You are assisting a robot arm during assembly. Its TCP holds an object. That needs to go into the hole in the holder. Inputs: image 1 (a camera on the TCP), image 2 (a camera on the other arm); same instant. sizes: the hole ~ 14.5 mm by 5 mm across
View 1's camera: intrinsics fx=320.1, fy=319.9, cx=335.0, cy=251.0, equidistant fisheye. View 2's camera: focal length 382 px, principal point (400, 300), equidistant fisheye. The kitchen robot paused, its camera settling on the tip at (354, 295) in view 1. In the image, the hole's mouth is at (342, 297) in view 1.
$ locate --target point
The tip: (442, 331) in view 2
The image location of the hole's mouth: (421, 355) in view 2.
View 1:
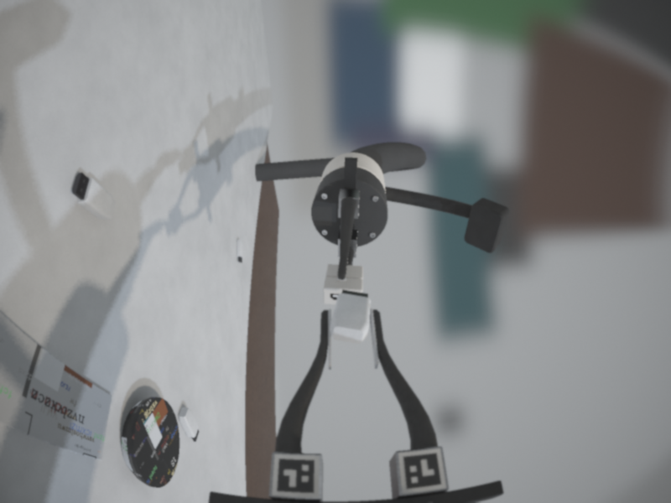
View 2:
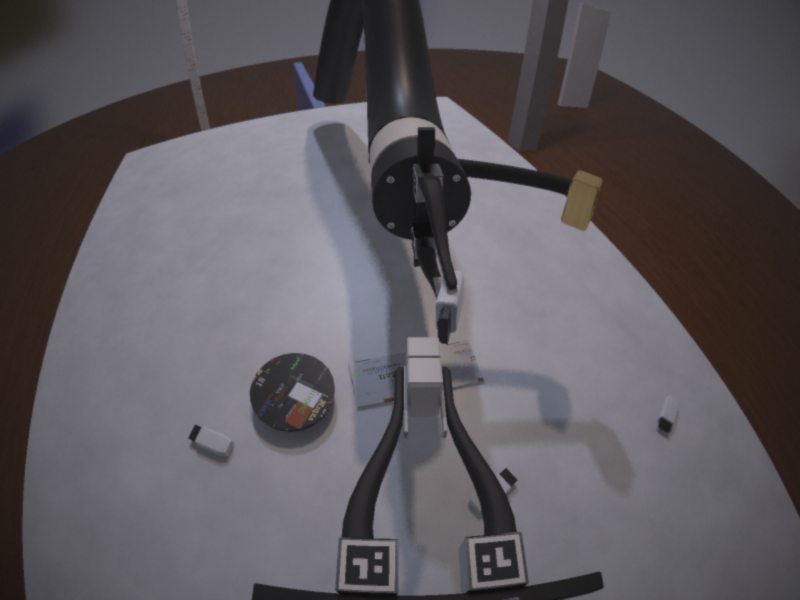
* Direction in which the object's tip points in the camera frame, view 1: [0.13, -0.32, 0.94]
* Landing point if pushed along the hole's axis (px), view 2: (443, 343)
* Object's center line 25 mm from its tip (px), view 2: (451, 297)
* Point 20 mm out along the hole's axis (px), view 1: (339, 322)
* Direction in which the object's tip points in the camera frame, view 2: [-0.26, 0.58, -0.77]
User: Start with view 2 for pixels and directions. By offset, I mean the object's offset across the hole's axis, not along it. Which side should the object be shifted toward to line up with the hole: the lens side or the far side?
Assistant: the far side
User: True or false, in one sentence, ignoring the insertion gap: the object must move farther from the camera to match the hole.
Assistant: True, it must move farther from the camera.
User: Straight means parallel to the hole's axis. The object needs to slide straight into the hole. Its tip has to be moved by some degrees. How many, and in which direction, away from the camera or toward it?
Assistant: 5 degrees, away from the camera.
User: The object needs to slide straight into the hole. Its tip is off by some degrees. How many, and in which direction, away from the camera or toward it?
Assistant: 5 degrees, toward the camera.
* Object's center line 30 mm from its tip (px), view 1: (349, 324)
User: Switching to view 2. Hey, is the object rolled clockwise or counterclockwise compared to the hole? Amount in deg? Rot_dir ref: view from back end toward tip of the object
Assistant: Clockwise, 5 degrees
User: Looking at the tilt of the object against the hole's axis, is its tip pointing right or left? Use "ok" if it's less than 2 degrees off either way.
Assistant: Left
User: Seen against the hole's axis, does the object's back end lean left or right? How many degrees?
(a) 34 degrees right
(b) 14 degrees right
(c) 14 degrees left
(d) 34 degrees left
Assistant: b
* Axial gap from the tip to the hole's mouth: 7 mm
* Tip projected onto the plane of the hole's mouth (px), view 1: (355, 286)
